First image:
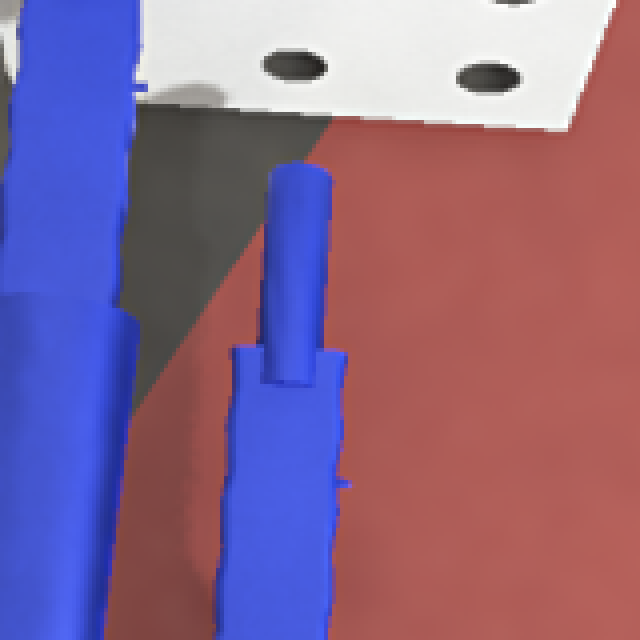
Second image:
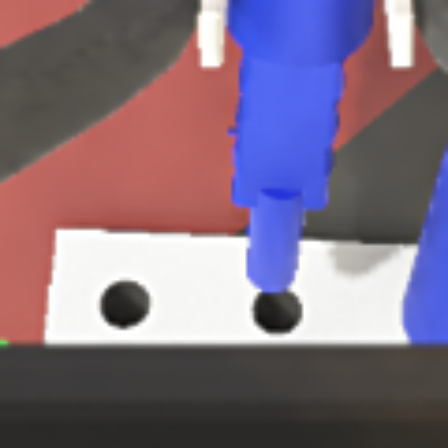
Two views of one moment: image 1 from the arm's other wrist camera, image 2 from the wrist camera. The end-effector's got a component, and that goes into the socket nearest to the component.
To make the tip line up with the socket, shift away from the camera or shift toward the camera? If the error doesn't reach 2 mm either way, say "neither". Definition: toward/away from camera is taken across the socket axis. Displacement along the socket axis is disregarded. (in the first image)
neither
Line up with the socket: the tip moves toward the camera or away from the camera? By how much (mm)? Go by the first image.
Away, 0.7 mm
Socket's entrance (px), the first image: (294,66)
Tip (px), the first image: (300,176)
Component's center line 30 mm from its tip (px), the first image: (277,544)
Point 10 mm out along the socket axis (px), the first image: (287,180)
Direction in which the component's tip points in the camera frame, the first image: [0.07, -0.97, 0.22]
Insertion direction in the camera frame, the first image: [0.07, -0.97, 0.22]
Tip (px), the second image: (271,269)
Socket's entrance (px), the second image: (277,310)
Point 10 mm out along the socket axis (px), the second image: (282,263)
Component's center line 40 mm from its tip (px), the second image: (296,35)
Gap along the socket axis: 9.9 mm
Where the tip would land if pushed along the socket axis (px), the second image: (266,316)
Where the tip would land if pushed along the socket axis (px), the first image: (308,62)
